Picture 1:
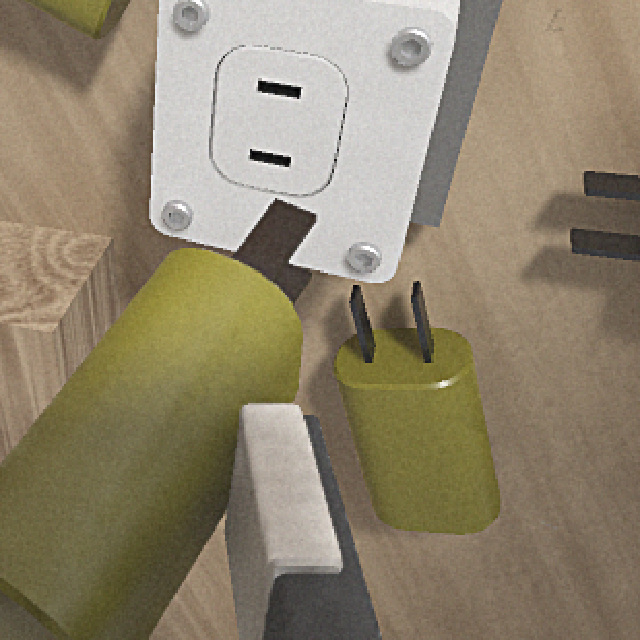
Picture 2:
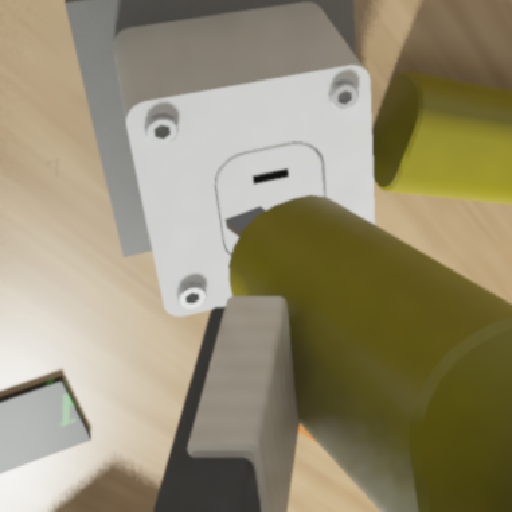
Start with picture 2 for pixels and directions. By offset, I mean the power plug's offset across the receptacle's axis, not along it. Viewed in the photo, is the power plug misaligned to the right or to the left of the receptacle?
Left
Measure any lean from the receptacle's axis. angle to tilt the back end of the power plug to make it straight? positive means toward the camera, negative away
-11°
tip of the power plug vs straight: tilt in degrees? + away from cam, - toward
+11°
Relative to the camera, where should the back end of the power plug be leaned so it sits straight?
Away from the camera
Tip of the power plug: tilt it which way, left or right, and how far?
16° to the right
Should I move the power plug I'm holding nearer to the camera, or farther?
I should move it farther.
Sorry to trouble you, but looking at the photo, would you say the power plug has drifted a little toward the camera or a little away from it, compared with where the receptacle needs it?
toward
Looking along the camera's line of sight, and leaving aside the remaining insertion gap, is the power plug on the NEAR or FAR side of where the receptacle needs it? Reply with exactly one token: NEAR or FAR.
NEAR
